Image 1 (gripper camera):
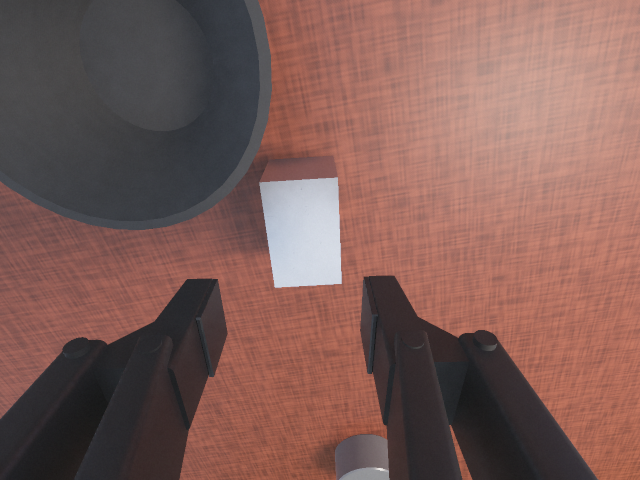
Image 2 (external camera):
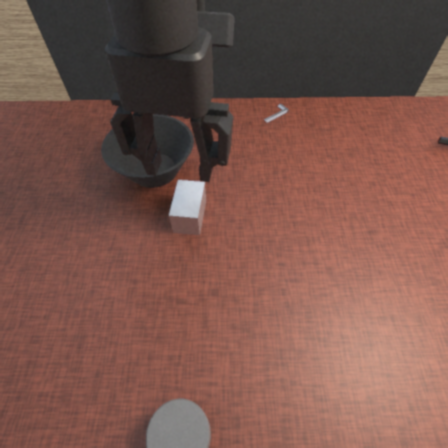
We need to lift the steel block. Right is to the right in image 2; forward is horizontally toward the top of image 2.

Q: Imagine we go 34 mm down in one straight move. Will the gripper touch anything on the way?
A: No
